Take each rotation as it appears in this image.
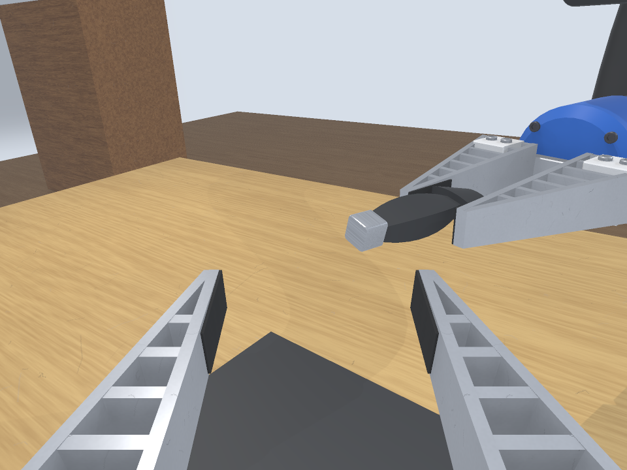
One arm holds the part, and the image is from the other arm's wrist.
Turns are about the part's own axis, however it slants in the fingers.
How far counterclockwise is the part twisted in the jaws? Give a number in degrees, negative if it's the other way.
-13.7
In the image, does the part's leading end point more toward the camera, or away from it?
toward
